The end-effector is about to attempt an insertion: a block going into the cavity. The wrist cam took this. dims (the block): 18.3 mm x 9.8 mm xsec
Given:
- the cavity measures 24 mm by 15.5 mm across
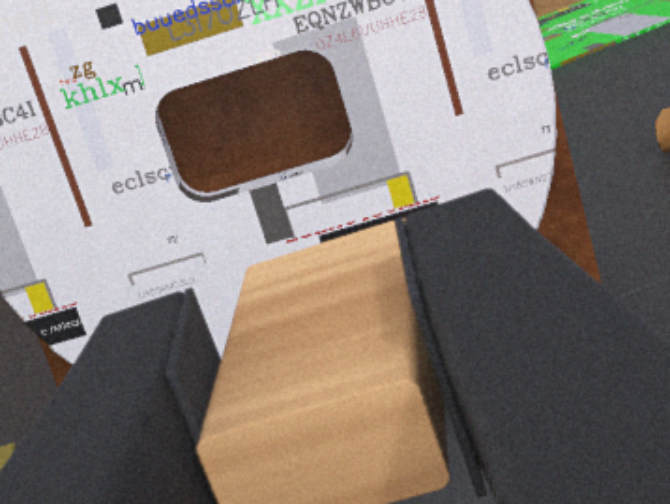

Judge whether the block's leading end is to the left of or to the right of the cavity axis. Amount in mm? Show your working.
Tip at [340, 284], cavity at [254, 127]
Gap along the axis ≈ 41.9 mm
Pushed straight in, it lands at [333, 178]
Its miss has a component of 79.5 px to the right
Scale that way ≈ 7.7 px/mm
Offset = 79.5 / 7.7 = 10.3 mm
=> 10.3 mm right

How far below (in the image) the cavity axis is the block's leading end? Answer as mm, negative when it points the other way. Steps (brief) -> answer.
Tip at [340, 284], cavity at [254, 127]
Gap along the axis ≈ 41.9 mm
Pushed straight in, it lands at [333, 178]
Its miss has a component of 50.4 px toward the bottom of the picture
Scale that way ≈ 7.55 px/mm
Offset = 50.4 / 7.55 = 6.7 mm
=> 6.7

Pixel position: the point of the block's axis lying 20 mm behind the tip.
[332, 360]

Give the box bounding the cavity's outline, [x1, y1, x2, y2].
[146, 42, 360, 209]

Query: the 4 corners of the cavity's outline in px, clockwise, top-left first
[146, 97], [326, 42], [360, 157], [185, 209]

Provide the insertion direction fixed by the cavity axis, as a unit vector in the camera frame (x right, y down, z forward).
[0.03, -0.38, 0.92]

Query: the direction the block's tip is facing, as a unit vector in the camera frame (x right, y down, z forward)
[0.08, -0.40, 0.91]

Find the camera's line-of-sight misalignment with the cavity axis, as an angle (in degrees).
13

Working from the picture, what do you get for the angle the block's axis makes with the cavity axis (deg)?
3
